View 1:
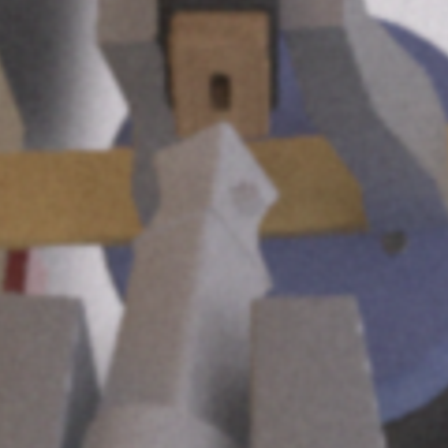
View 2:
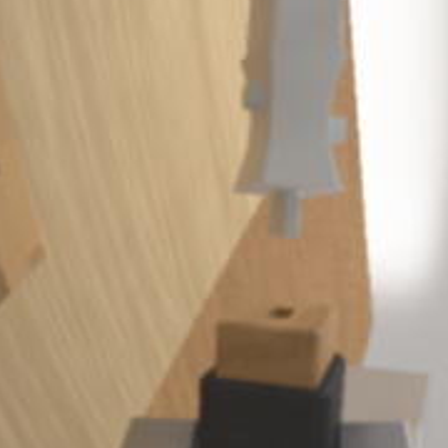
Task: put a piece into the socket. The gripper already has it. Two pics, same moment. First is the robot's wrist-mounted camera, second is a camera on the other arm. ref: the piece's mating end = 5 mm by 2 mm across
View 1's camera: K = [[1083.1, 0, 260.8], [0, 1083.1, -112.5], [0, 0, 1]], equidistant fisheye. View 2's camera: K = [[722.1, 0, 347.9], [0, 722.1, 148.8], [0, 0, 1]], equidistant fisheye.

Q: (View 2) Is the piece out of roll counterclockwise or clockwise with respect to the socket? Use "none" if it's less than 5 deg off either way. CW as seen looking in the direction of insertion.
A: Counterclockwise
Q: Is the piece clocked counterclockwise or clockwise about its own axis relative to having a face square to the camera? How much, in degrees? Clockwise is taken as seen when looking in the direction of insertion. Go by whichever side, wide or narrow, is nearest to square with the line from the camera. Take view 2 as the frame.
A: 19 deg counterclockwise
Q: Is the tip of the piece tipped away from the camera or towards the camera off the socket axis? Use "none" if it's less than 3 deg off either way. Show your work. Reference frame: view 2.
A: If it were straight, the piece would be seen about 84° from end-on
It's seen about 93° from end-on
Its back end leans 93 - 84 = 9° away from the camera, so its tip points towards the camera
So: Towards
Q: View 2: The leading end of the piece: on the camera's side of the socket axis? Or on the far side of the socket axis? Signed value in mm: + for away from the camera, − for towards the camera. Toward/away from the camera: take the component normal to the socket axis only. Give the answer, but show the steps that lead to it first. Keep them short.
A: View 2: tip at (283, 237), socket at (280, 312)
View 1: tip at (219, 152), socket at (220, 93)
Let g be the gap along the axis, d the offset away from view 2's camera, and s the offset to the right in view 2
s ≈ -0.2 mm
In view 2 it looks 7.7 mm out along the axis: 0.98 g + 0.21 d = 7.7
In view 1 it looks 6.2 mm out along the axis: 0.61 g - 0.76 d - 0.2 s = 6.2
Solving: g = 8.2 mm, d = -1.5 mm
So: -1.5
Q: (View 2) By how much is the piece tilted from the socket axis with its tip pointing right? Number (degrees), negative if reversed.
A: +1
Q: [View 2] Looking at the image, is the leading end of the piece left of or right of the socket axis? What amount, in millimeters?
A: 0.2 mm left
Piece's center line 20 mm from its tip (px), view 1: (200, 271)
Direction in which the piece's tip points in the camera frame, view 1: [0.05, -0.31, 0.95]
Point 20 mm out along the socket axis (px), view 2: (293, 122)
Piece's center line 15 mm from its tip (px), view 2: (289, 94)
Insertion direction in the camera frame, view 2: [-0.07, 1.00, -0.02]
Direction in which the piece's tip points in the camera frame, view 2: [-0.03, 0.98, -0.18]
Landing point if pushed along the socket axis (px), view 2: (278, 315)
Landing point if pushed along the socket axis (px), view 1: (220, 103)
